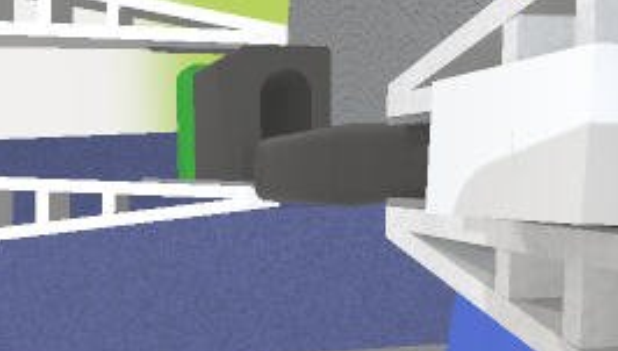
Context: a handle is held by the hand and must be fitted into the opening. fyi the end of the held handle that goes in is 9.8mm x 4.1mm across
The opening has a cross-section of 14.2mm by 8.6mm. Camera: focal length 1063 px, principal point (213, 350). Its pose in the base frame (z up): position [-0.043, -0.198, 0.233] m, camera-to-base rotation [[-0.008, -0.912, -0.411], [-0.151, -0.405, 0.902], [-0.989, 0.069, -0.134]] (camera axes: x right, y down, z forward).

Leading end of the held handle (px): (262, 170)
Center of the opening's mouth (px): (286, 112)
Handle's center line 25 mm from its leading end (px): (303, 167)
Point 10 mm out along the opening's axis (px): (305, 107)
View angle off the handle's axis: 13 degrees
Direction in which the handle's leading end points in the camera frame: [-0.18, -0.15, 0.97]
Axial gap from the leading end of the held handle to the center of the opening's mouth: 0.9 mm
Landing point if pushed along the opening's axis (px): (260, 170)
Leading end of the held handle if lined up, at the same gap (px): (287, 112)
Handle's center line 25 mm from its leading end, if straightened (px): (310, 165)
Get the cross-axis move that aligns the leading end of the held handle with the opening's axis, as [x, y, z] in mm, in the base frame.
[8.5, 2.7, -4.6]
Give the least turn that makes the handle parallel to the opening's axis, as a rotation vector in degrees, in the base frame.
[2, 1, 1]
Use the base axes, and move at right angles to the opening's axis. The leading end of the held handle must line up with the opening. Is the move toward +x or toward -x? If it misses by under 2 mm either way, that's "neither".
+x
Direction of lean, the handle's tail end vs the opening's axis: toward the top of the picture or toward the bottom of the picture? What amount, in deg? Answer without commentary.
0 degrees
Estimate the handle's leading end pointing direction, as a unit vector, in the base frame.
[-0.26, 0.97, 0.04]
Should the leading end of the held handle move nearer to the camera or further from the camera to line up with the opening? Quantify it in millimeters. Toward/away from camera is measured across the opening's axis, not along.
5.8 mm further
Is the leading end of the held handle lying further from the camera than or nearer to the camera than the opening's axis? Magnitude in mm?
5.8 mm nearer
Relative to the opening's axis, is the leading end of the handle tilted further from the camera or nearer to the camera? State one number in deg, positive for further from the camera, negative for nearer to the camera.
2
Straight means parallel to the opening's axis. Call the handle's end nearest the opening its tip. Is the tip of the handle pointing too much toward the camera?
No
